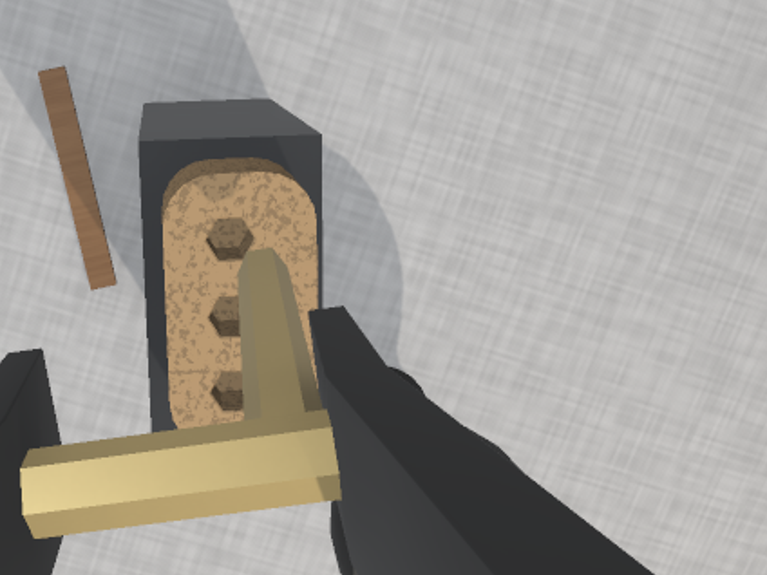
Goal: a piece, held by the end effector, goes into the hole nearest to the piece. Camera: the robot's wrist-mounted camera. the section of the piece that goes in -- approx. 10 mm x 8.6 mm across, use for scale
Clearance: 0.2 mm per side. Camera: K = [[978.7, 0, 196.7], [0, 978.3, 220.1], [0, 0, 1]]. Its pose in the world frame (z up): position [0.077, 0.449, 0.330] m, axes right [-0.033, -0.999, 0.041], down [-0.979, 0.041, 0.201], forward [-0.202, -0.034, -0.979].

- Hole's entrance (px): [230, 239]
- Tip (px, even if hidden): [262, 269]
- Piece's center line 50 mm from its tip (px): [274, 355]
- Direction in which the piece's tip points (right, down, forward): [0.03, -0.20, 0.98]
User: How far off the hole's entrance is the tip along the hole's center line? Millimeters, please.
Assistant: Hard to tell when looking along the axis: roughly 4 to 26 mm. A look from the side would settle it.
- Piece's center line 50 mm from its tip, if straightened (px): [298, 354]
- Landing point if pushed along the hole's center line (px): [254, 251]
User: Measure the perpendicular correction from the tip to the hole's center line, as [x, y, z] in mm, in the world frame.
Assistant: [2.8, 5.1, 0.0]
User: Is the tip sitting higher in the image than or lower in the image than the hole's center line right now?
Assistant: Lower
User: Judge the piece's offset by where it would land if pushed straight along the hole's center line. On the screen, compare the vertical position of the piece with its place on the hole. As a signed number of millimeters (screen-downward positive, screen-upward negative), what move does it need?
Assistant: -2.6 mm
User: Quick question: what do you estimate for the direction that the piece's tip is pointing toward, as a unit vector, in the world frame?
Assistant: [0.00, -0.07, -1.00]
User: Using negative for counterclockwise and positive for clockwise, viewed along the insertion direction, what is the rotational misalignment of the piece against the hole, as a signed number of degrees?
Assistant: -7°
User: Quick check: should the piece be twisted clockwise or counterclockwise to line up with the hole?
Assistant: clockwise
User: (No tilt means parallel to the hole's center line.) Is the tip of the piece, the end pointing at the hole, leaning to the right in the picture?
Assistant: Yes
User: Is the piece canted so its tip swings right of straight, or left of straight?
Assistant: Right
